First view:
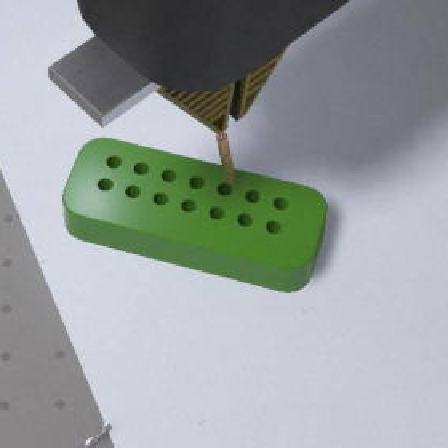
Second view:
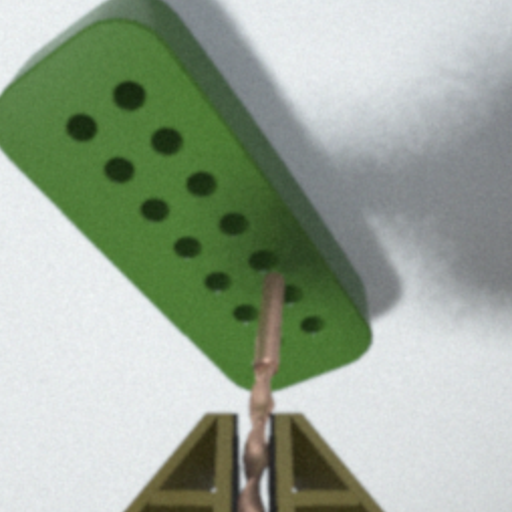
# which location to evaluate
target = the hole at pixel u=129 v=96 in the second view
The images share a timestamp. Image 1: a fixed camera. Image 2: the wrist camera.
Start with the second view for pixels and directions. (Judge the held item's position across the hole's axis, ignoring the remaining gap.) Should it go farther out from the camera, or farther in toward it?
Farther in toward the camera, 30 mm.
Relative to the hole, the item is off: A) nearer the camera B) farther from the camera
B
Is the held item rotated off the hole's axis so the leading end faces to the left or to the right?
Right
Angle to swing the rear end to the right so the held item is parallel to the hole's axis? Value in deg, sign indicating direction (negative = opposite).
6
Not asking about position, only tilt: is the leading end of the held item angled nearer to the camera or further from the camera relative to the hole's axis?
Further
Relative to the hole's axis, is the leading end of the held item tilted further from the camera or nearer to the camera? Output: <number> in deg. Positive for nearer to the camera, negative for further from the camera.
-8
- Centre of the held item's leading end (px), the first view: x=230, y=180
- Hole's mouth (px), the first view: x=114, y=161
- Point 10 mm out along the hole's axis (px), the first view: x=113, y=144
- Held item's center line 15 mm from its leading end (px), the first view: x=224, y=151
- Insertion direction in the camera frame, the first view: [0.01, 0.59, 0.81]
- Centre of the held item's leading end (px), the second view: x=274, y=280
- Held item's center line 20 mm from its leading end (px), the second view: x=266, y=354
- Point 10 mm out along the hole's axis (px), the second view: x=117, y=127
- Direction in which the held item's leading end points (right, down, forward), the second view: [0.08, -0.63, 0.77]
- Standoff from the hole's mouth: 4 mm
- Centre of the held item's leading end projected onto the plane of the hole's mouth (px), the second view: x=273, y=264
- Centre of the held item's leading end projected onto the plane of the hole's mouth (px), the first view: x=230, y=187
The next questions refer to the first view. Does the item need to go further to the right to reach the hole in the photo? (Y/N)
N
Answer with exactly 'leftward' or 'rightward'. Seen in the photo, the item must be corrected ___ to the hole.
leftward
